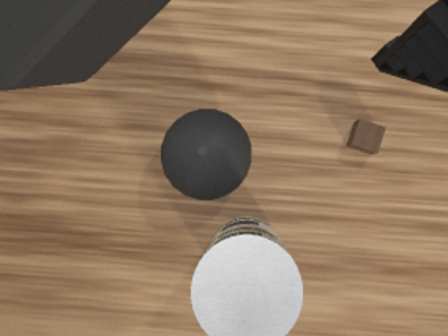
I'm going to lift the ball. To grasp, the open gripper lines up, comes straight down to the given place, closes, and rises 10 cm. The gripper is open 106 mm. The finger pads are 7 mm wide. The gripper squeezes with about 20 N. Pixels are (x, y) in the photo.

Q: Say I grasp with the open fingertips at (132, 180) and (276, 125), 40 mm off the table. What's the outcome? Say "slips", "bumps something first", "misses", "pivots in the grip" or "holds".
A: holds
